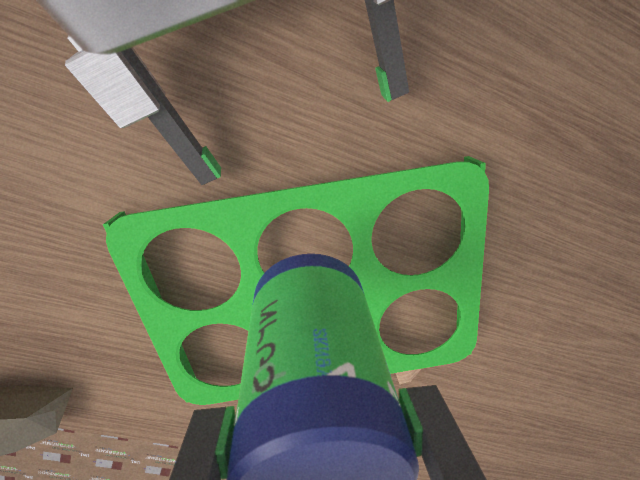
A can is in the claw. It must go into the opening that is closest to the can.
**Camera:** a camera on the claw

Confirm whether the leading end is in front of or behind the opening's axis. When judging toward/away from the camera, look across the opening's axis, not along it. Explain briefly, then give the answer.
Leading end at (308, 297), opening at (305, 254)
Gap along the axis ≈ 48.8 mm
Pushed straight in, it lands at (305, 249)
Its miss has a component of 4.9 px toward the viewer
Scale that way ≈ 1.47 px/mm
Offset = 4.9 / 1.47 = 3.3 mm
Final answer: In front
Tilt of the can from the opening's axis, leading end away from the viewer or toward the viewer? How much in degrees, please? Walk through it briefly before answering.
If it were straight, the can would be seen about 36° from end-on
It's seen about 39° from end-on
Its rear end leans 39 - 36 = 3° away from the viewer, so its leading end points toward the viewer
Final answer: 3 degrees toward
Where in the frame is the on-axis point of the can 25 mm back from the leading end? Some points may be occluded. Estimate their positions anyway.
(312, 337)
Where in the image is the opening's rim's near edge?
(302, 209)
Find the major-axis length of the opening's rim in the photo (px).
96
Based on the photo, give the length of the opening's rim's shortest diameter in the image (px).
85
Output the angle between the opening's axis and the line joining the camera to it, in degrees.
28
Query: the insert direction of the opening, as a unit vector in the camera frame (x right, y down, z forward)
[-0.08, -0.42, 0.90]
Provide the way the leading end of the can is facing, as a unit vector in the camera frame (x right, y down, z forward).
[-0.09, -0.47, 0.88]
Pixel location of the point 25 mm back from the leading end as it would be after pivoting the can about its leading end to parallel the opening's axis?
(311, 334)
